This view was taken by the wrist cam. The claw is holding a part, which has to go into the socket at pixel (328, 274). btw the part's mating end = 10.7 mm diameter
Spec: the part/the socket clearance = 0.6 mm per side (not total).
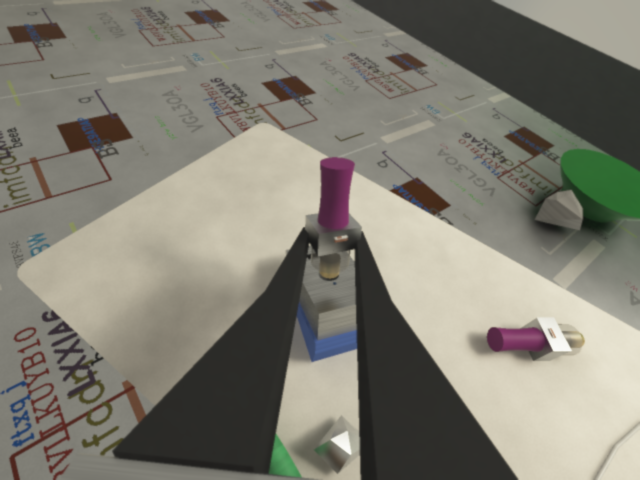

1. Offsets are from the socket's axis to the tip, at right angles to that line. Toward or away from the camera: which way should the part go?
Away from the camera
